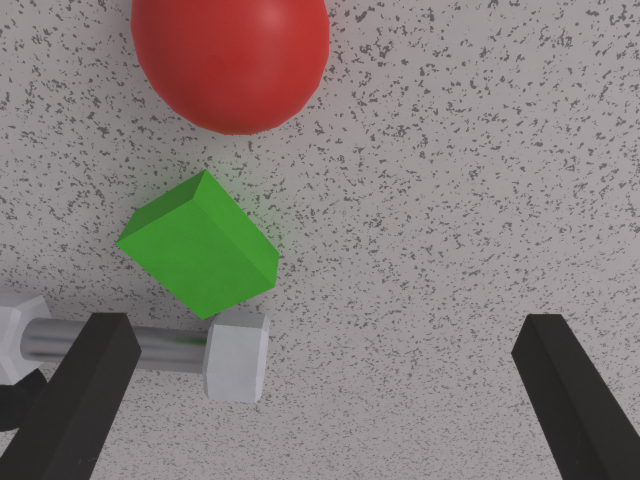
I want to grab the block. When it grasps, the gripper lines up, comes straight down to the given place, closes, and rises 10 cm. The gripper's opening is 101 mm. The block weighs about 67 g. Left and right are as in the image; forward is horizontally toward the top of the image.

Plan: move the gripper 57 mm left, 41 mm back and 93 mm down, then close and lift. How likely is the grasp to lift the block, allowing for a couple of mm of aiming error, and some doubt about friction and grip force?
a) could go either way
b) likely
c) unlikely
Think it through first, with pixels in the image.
Open fingertips: (107, 238) and (312, 239)
Their height above the table: 13 mm
Way in: clear.
The fingers overlap it by 13 mm from their tips.
Width at the pads: 59 mm
Once gripped, the pads press on it about 15° from head-on.
Weight: about 67 g
Center of mass: (204, 248), 8 mm horizontally from the middle of where it's gripped
The pads can hold that.
Answer: b
